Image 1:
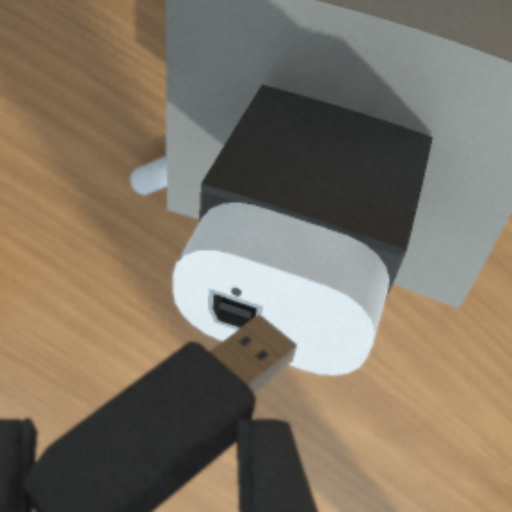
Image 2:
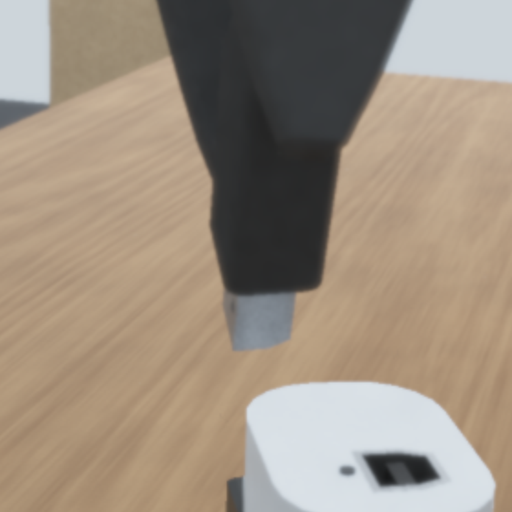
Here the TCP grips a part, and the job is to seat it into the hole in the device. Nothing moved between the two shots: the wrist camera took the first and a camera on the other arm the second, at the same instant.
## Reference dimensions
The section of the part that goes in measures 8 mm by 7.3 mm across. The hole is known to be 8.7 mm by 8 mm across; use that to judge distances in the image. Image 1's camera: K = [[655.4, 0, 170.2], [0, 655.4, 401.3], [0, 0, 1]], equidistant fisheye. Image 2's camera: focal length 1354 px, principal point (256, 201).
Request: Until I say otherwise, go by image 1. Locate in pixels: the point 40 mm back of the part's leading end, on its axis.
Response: (74, 500)
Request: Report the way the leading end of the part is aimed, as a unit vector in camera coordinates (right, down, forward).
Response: [0.74, -0.57, 0.35]
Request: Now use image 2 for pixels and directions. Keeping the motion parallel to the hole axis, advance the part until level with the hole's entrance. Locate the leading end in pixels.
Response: (252, 436)
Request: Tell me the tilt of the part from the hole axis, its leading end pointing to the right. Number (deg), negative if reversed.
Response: -4
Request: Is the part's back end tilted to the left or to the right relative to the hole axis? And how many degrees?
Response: right, 4 degrees
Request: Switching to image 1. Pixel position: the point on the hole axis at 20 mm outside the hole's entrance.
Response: (195, 396)
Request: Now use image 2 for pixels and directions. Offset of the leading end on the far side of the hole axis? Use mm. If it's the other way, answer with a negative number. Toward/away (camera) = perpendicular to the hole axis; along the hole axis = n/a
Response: 7
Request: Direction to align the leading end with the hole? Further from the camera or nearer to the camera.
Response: nearer
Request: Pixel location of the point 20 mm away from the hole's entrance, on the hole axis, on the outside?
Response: (412, 313)
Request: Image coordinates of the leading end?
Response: (256, 326)
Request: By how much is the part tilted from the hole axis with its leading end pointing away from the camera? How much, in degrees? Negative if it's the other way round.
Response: 25
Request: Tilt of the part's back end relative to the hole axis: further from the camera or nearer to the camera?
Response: nearer
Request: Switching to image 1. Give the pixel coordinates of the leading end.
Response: (276, 342)
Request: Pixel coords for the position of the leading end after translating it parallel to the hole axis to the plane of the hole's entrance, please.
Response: (302, 277)
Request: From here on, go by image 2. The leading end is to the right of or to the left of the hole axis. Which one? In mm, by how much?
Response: left, 19 mm
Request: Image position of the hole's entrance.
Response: (402, 469)
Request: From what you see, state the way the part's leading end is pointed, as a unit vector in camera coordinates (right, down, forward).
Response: [-0.07, 0.76, 0.65]
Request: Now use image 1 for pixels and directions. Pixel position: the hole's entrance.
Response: (233, 313)
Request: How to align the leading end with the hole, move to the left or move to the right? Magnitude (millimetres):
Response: left, 9 mm
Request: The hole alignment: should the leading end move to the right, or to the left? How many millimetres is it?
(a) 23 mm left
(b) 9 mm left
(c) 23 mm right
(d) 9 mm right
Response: b
